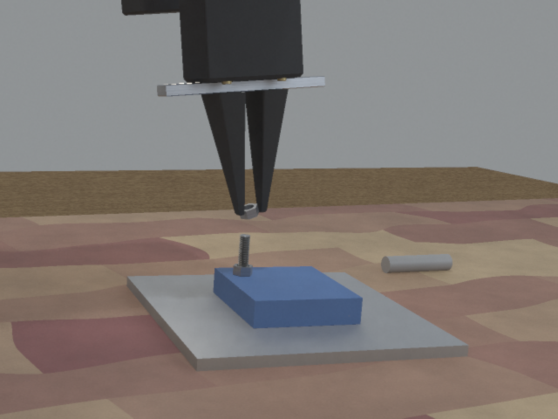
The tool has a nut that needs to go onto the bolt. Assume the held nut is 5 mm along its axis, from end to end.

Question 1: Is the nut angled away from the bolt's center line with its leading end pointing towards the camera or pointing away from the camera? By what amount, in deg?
away, 12 degrees

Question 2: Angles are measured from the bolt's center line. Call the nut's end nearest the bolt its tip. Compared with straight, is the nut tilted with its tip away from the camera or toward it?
It's tilted with its tip away from the camera.

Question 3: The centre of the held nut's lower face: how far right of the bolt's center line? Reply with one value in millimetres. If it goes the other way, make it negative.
2

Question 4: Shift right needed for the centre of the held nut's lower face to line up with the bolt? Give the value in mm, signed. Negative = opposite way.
-2

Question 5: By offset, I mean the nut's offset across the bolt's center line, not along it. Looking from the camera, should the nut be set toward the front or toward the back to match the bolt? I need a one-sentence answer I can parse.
It should be set toward the front.

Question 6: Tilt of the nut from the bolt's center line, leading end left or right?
right
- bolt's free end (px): (245, 235)
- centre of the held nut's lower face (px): (250, 215)
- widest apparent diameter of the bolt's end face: 11 px
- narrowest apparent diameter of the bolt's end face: 2 px
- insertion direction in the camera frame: [-0.07, 0.98, 0.17]
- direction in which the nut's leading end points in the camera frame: [0.22, 0.90, 0.37]
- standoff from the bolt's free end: 9 mm
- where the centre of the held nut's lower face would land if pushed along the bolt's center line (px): (249, 231)
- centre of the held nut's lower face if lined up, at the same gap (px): (246, 219)
